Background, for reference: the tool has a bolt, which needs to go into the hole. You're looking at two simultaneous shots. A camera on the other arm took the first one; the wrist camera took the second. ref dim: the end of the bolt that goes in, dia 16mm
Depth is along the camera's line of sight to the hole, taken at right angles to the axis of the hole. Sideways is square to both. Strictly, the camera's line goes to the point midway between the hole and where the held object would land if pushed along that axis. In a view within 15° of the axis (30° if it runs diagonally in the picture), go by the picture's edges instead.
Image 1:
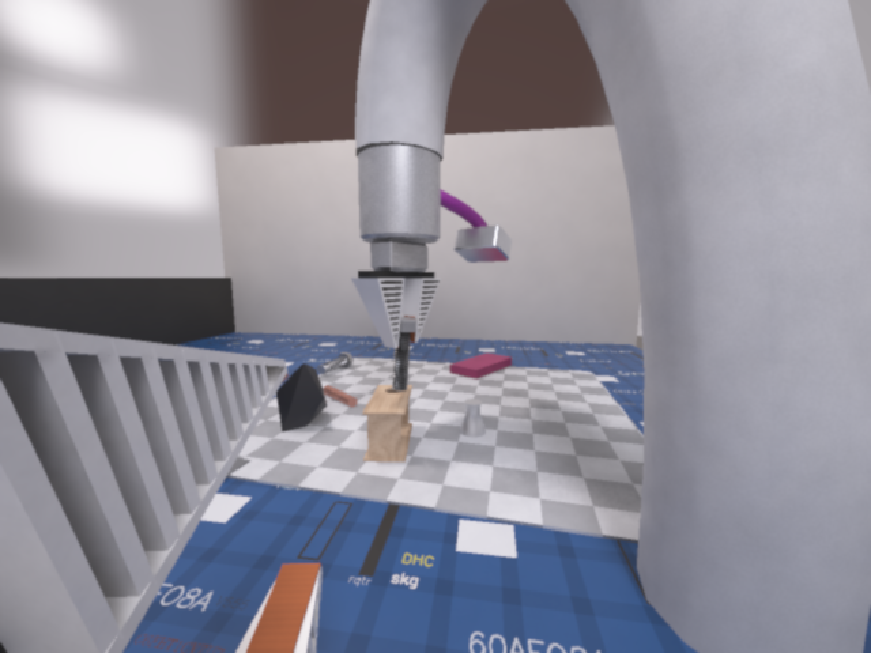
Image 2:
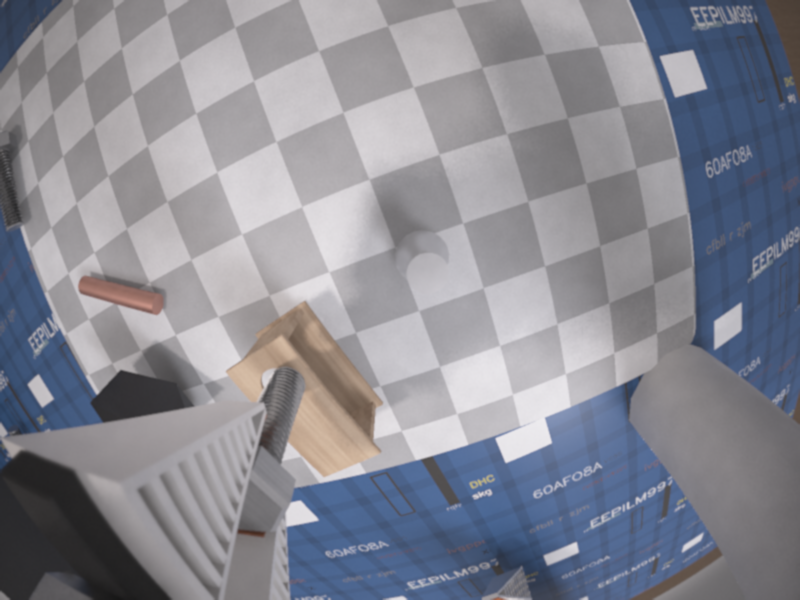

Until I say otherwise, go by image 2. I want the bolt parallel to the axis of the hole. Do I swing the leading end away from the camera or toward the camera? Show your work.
If it were straight, the bolt would be seen about 36° from end-on
It's seen about 32° from end-on
Its back end leans 36 - 32 = 4° toward the camera, so its leading end points away from the camera
Final answer: toward

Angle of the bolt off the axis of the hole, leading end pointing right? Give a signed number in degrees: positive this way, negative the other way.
-1

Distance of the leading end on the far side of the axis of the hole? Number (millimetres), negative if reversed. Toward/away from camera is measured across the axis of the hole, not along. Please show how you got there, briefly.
Image 2: leading end at [287, 382], hole at [278, 385]
Image 1: leading end at [399, 389], hole at [393, 390]
Let g be the gap along the axis, d the offset away from image 2's camera, and s the offset to the right in image 2
s ≈ 2.9 mm
In image 2 it looks -3.1 mm out along the axis: 0.6 g + 0.8 d - 0.01 s = -3.1
In image 1 it looks 1.1 mm out along the axis: 0.95 g - 0.11 d - 0.3 s = 1.1
Solving: g = 1.5 mm, d = -5.0 mm
Final answer: -5.0

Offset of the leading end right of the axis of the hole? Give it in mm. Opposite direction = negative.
2.9
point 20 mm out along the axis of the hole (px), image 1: [393, 370]
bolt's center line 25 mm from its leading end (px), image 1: [401, 364]
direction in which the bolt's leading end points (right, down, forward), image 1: [-0.07, 0.99, 0.13]
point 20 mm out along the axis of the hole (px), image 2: [265, 412]
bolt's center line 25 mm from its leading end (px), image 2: [274, 415]
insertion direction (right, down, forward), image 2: [-0.02, -0.32, 0.95]
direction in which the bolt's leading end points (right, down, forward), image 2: [-0.06, -0.28, 0.96]
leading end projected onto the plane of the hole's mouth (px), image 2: [288, 380]
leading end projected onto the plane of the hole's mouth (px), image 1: [399, 390]
